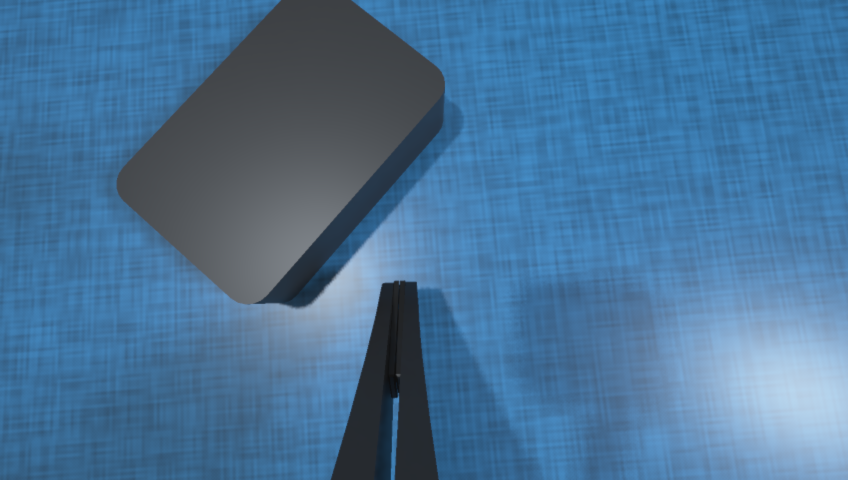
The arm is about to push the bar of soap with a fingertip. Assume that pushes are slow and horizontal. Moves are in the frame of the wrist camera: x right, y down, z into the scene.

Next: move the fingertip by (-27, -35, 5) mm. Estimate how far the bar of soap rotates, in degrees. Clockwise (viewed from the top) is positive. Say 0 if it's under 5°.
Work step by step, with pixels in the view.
The push goes from (400, 291) to (315, 177).
In the view, it goes mostly up.
The center of mass is at (295, 147). Projected to the push's height, it's at (287, 138).
The push's line passes through the center of mass.
Pushing up, through the center of mass, slides it with almost no turn.
Answer: 0

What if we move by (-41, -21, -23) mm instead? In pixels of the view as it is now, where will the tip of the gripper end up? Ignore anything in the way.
(231, 219)

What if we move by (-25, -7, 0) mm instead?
(317, 268)

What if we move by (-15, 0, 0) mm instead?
(349, 291)

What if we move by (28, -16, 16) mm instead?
(487, 238)
